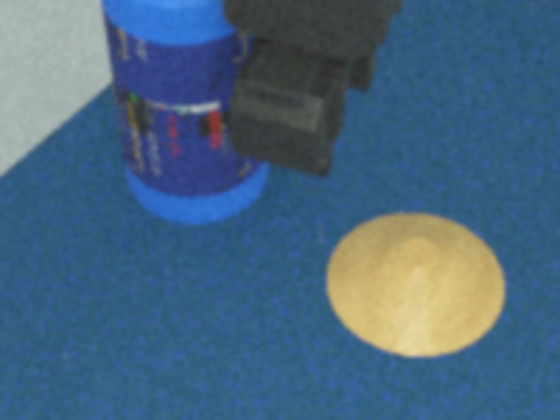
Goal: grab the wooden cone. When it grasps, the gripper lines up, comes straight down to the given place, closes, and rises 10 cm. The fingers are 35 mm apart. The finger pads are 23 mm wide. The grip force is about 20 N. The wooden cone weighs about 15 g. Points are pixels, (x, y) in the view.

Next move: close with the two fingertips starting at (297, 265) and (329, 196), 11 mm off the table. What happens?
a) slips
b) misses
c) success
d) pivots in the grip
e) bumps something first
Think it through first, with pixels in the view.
Way in: clear.
Between the pads: nothing. They close 8 mm short of it.
Answer: b
